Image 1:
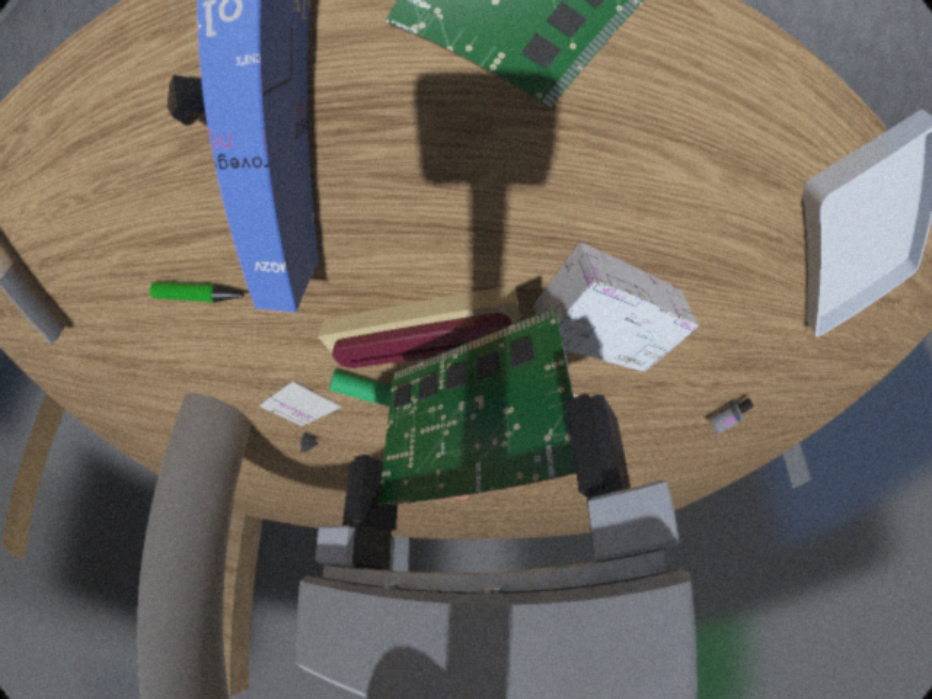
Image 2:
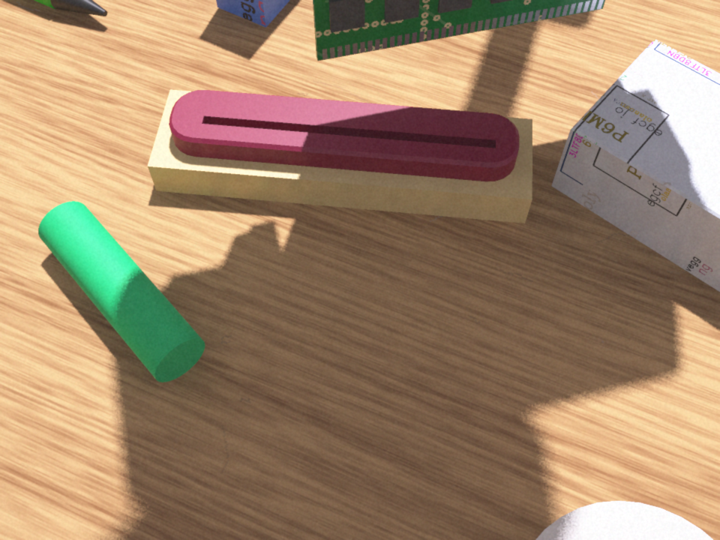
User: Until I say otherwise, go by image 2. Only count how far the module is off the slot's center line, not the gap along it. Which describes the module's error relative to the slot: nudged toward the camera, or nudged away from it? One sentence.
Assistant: It's nudged away from the camera.

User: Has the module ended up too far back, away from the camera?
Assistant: Yes

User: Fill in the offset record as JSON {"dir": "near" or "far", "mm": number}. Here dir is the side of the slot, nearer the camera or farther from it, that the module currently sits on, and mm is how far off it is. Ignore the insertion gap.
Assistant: {"dir": "far", "mm": 21.2}

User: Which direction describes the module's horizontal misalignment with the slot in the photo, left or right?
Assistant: Right

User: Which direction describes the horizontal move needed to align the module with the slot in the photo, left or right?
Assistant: Left

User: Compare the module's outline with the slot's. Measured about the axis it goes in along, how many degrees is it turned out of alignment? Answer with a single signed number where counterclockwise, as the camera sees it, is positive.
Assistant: +20.2 degrees
